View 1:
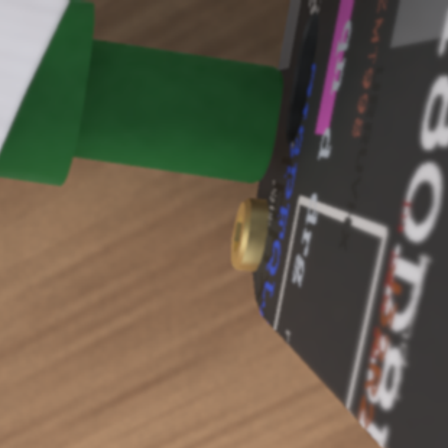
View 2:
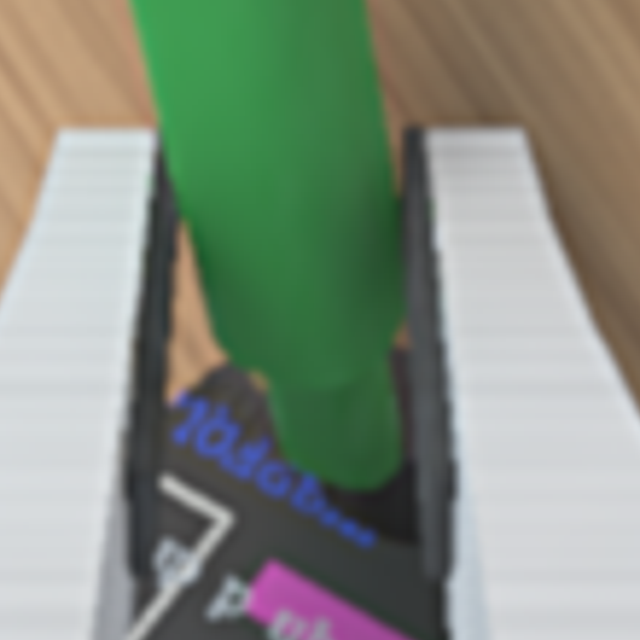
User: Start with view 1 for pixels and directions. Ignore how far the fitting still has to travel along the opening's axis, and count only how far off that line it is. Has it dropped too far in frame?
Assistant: Yes
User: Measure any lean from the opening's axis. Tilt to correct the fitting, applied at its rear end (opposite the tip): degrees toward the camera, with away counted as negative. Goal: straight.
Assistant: -5°
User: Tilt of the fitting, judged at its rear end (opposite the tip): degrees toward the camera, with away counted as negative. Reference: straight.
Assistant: 5°
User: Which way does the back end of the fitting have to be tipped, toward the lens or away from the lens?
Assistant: Away from the lens
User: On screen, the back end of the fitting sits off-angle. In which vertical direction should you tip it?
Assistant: Down
